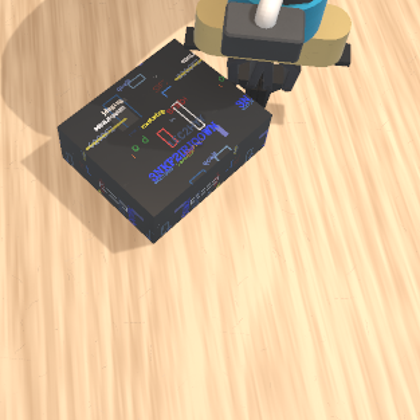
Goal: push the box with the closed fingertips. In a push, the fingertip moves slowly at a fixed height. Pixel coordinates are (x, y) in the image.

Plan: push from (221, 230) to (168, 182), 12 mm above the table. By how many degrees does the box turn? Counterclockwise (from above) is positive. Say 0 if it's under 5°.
-22
